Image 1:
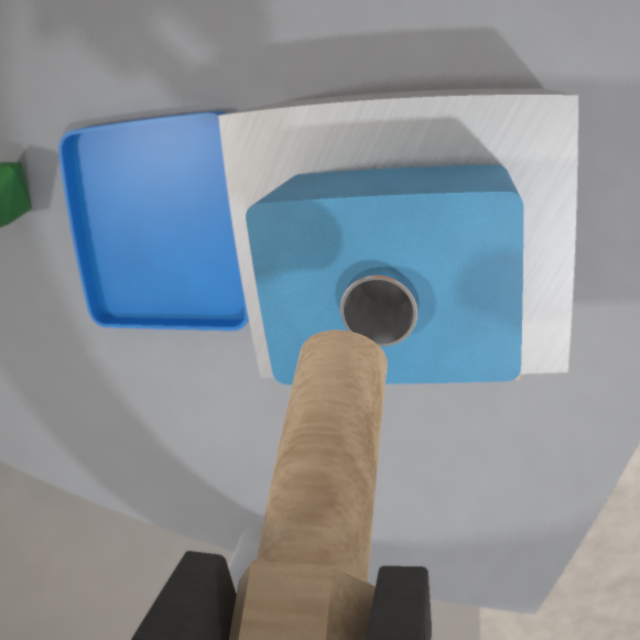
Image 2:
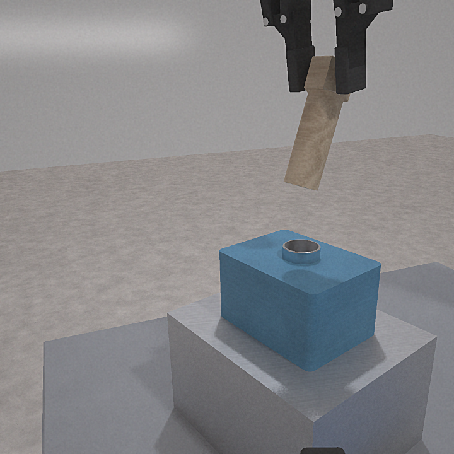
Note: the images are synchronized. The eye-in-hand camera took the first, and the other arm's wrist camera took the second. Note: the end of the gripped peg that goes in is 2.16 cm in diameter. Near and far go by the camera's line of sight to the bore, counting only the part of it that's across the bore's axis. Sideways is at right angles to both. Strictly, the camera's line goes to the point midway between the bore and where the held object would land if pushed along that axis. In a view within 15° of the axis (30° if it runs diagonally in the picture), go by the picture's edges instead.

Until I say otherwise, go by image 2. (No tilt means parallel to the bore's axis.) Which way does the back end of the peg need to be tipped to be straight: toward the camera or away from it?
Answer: The back end needs to be tipped toward the camera.
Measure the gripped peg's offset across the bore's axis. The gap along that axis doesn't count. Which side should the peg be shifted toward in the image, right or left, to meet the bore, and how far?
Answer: Right, 2 mm
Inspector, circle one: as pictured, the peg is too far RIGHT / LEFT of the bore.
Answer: Left
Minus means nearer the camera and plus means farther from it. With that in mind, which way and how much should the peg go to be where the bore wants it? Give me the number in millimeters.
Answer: +6 mm
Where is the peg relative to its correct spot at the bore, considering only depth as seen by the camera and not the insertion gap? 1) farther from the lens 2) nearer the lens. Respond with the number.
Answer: 2
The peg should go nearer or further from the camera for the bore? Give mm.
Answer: Further, 6 mm.
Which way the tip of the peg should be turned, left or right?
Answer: It should be turned to the right.
